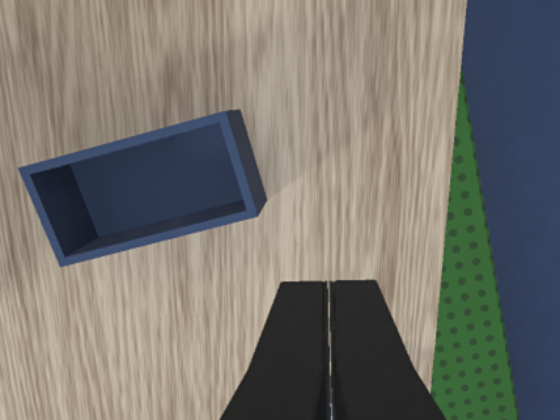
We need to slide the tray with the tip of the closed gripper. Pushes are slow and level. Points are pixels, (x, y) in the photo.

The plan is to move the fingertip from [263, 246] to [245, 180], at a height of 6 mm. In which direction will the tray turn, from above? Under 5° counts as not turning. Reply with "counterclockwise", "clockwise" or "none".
counterclockwise
